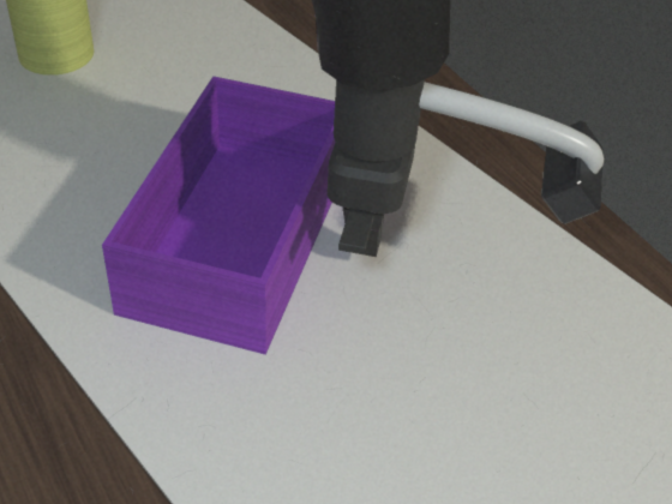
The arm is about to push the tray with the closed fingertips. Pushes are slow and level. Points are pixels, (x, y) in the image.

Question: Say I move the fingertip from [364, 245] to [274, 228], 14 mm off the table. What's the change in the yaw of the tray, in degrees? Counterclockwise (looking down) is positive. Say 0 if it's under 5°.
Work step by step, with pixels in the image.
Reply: In the image, it goes mostly left.
The center of mass is at [237, 213]. Projected to the push's height, it's at [238, 222].
The push's line passes through the center of mass.
Pushing left, through the center of mass, slides it with almost no turn.
Answer: 0
